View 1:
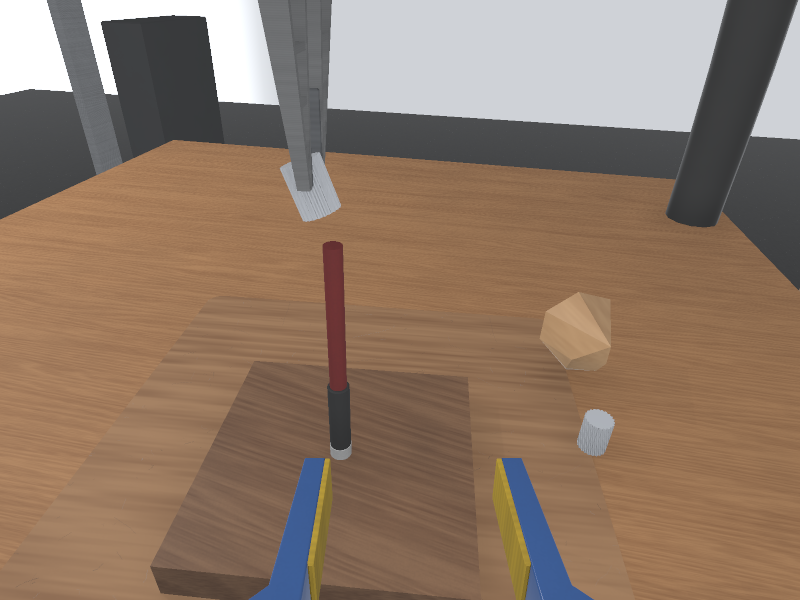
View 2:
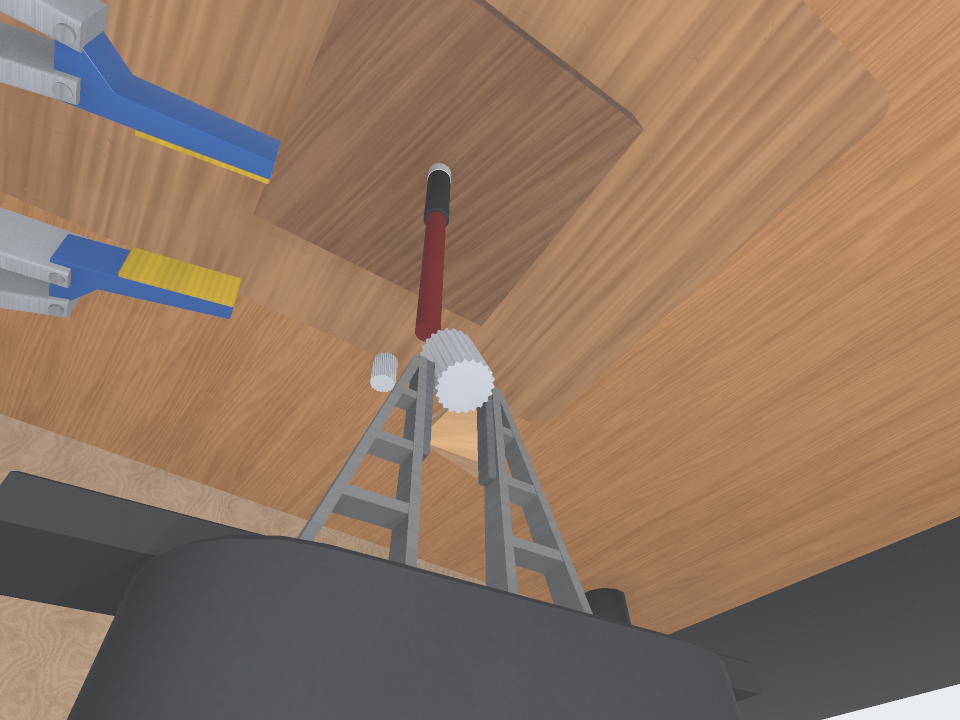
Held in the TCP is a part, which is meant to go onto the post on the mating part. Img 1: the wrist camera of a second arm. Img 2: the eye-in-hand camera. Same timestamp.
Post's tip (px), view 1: (332, 245)
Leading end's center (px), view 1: (321, 212)
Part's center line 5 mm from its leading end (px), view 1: (316, 199)
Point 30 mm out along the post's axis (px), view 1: (329, 163)
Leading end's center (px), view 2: (447, 353)
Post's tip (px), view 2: (427, 332)
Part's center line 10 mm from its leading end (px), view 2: (456, 369)
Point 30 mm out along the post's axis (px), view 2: (421, 409)
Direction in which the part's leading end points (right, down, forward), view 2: [-0.28, -0.42, 0.86]
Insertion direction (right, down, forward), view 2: [-0.03, -0.67, 0.74]
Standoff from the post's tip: 0.011 m
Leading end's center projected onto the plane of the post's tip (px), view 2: (447, 328)
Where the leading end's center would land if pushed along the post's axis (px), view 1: (323, 239)
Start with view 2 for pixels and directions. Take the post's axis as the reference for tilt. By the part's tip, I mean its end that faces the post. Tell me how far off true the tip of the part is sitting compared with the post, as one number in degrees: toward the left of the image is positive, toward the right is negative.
13°
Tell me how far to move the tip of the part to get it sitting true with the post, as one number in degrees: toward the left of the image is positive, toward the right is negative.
-13°
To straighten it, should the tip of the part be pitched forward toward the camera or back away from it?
The tip should be pitched forward toward the camera.
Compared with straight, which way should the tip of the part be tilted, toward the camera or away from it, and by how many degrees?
Toward the camera, 17°
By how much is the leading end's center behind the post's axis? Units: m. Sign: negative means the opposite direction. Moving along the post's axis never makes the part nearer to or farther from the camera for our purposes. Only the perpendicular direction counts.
-0.002
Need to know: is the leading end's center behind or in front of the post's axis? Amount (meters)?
0.002 m in front
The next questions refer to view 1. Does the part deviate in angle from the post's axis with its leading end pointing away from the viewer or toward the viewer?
Toward
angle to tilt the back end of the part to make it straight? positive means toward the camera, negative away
+9°
